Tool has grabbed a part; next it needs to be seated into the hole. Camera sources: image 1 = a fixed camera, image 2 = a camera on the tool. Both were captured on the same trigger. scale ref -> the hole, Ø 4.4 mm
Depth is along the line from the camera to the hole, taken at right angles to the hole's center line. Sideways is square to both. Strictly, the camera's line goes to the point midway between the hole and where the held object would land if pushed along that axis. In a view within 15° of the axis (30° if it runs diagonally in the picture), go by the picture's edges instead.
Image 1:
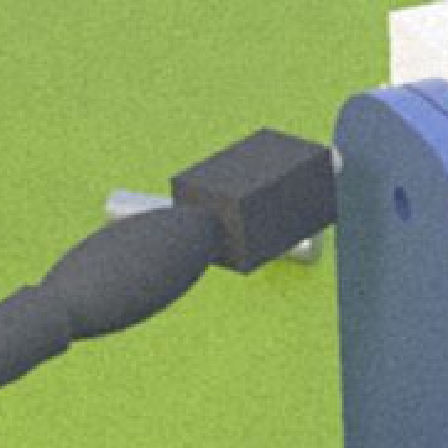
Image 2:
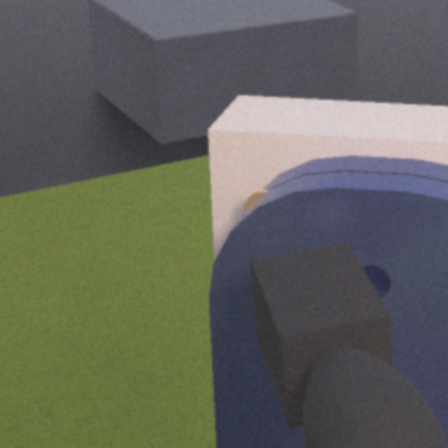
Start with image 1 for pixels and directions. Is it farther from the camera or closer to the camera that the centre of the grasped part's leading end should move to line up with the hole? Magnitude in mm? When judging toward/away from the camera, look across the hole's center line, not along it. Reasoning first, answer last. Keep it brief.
Image 1: tip at [328, 158], hole at [402, 204]
Image 2: tip at [293, 270], hole at [371, 282]
Let g be the gap along the axis, d the offset away from image 1's camera, and s the offset downward in image 1
s ≈ -7.2 mm
In image 1 it looks 7.0 mm out along the axis: 0.91 g + 0.41 d = 7.0
In image 2 it looks -8.3 mm across the axis (right is positive): -0.67 d + 0.74 s = -8.3
Solving: g = 5.7 mm, d = 4.4 mm
Answer: 4.4 mm closer
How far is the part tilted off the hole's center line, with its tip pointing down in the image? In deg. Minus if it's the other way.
-12
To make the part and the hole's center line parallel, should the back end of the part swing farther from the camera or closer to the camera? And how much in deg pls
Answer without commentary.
22° farther
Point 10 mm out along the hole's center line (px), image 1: [325, 223]
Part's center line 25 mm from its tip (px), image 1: [186, 239]
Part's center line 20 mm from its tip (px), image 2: [336, 364]
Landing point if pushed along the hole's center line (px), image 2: [305, 247]
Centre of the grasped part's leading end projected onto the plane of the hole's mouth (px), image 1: [371, 148]
